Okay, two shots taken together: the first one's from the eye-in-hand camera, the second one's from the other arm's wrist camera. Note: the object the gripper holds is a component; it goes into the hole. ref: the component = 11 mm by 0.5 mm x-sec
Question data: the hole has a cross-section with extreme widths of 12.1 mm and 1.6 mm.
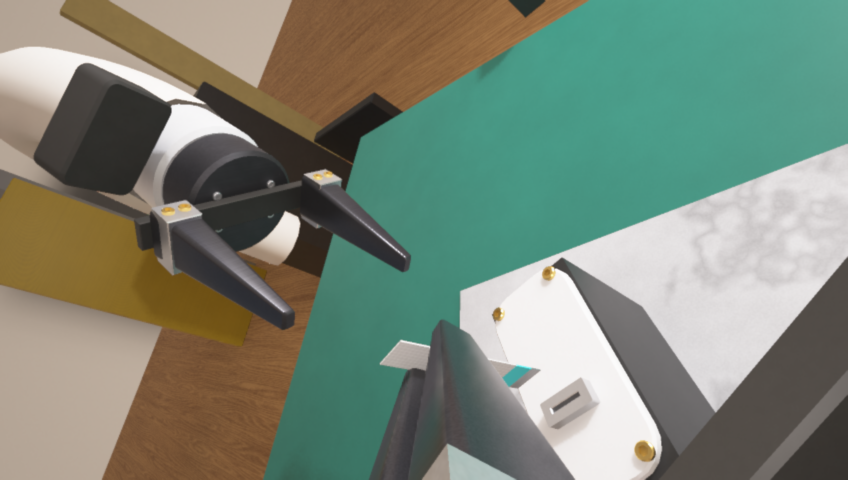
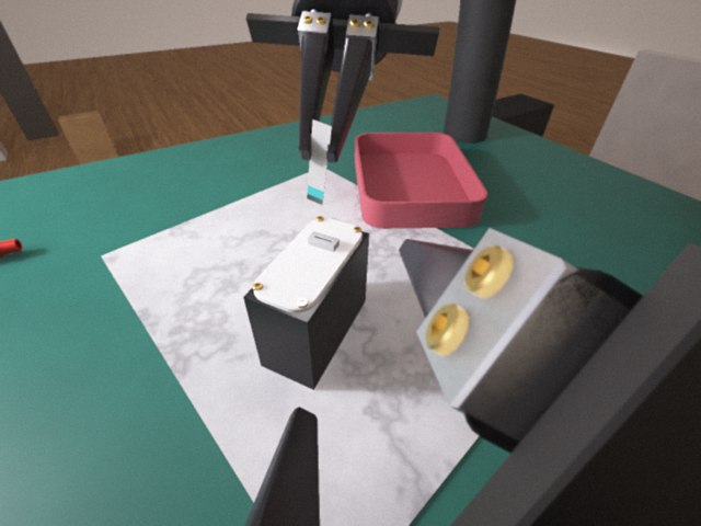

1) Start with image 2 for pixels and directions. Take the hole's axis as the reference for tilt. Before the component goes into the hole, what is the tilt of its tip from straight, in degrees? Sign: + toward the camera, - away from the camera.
-5°
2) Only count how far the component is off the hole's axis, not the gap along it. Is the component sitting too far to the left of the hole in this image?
Yes
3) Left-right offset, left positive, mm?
4.3 mm
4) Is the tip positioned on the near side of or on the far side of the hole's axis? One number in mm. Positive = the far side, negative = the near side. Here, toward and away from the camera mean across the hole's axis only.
+2.8
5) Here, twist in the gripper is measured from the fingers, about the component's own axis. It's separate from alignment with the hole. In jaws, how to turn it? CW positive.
-20°
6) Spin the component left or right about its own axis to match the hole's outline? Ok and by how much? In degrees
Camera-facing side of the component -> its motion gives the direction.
Right, 2 degrees
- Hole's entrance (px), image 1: (565, 402)
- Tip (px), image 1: (529, 379)
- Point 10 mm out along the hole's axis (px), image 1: (547, 396)
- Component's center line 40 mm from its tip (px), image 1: (421, 358)
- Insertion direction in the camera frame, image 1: [0.74, 0.37, 0.56]
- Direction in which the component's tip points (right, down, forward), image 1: [0.83, 0.28, 0.48]
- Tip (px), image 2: (314, 201)
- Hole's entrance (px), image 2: (323, 238)
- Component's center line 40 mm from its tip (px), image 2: (320, 141)
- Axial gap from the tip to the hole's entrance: 26.4 mm
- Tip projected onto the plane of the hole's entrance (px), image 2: (316, 236)
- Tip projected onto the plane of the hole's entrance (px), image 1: (576, 395)
